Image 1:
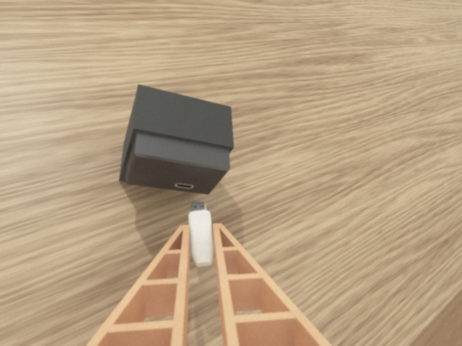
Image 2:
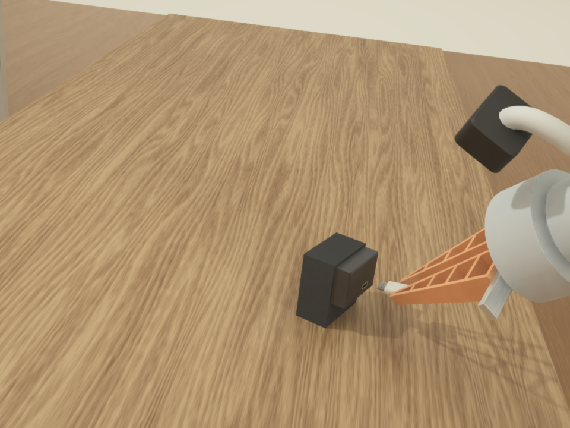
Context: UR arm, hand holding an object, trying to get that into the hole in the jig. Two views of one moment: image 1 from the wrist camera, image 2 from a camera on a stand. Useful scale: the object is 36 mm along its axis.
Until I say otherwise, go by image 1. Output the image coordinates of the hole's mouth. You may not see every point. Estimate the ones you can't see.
[184, 185]
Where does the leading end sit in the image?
[198, 202]
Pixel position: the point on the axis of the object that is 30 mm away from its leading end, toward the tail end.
[202, 253]
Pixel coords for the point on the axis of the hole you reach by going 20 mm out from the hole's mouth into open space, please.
[183, 219]
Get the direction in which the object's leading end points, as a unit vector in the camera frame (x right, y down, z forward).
[-0.14, -0.77, 0.62]
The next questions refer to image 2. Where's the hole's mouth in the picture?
[364, 285]
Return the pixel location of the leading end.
[379, 285]
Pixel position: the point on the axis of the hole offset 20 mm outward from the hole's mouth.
[386, 294]
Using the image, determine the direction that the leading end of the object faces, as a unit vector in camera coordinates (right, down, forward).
[-0.84, -0.13, 0.52]
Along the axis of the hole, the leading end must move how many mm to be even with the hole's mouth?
9 mm
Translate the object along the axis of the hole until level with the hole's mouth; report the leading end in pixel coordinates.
[369, 281]
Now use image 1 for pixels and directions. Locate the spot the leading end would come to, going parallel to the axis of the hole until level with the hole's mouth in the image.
[198, 187]
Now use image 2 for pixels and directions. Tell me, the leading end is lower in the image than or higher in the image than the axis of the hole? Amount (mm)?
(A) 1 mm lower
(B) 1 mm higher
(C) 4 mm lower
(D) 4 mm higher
D
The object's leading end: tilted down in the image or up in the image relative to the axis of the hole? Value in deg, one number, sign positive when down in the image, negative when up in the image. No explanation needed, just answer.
+9.5
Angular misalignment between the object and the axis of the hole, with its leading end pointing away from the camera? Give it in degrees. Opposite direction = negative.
+5.1
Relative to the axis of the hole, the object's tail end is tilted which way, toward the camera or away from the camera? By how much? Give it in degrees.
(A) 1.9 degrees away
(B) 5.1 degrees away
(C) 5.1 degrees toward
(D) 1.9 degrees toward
C
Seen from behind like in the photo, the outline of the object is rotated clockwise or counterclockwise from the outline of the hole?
counterclockwise
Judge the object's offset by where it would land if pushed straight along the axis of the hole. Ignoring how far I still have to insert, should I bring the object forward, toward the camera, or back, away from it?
I should bring it forward.
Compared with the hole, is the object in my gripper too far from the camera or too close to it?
It's too far from the camera.
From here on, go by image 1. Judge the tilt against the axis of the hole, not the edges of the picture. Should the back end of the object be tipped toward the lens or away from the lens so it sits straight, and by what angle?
Away from the lens, 10.1°
